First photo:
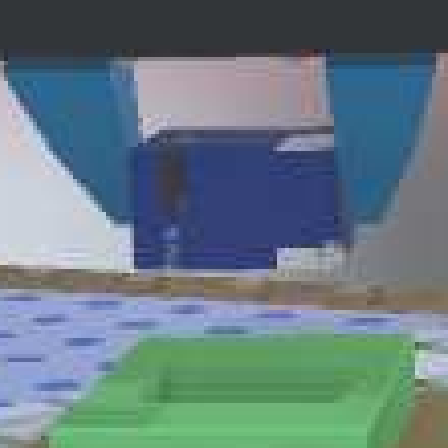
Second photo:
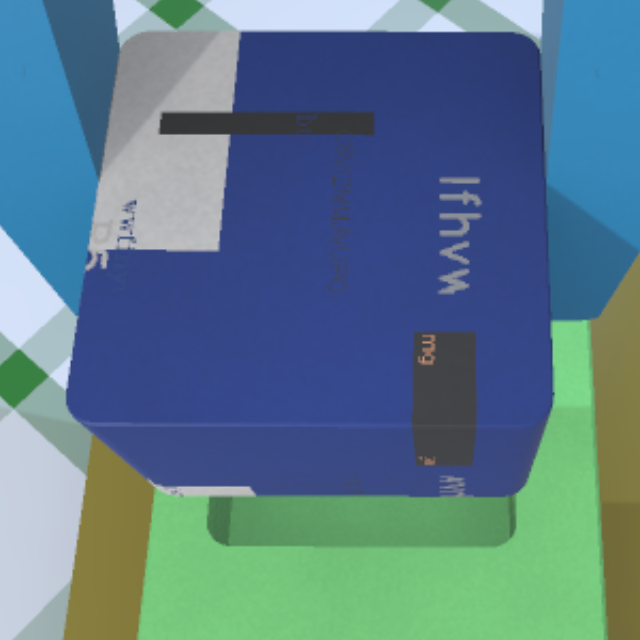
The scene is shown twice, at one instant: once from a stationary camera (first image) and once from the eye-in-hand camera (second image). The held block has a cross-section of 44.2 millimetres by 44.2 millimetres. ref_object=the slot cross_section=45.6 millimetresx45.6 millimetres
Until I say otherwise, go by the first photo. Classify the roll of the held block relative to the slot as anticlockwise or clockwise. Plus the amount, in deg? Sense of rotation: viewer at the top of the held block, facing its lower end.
0 degrees

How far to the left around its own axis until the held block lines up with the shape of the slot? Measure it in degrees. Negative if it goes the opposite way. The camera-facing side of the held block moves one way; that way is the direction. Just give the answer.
0

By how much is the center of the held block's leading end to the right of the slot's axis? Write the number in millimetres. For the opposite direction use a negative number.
0

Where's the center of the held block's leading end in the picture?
(248, 255)

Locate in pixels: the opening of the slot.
(250, 382)

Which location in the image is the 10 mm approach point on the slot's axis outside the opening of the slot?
(249, 338)

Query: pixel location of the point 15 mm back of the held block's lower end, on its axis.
(246, 186)

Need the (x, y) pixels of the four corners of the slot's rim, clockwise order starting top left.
(166, 364), (363, 364), (341, 402), (131, 402)

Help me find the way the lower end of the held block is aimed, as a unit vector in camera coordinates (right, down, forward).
[0.03, 0.97, 0.25]

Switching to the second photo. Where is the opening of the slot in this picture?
(366, 400)

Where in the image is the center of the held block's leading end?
(346, 323)

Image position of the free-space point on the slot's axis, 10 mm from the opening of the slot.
(360, 376)

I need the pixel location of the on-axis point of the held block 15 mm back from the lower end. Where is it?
(332, 264)

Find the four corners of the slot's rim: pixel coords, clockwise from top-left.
(230, 268), (510, 269), (517, 547), (204, 546)

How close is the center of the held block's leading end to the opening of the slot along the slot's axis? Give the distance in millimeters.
28 mm

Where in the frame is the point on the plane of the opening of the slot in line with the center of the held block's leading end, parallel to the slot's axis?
(365, 402)

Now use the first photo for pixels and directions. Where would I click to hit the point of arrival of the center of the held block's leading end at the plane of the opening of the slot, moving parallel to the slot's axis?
(251, 382)
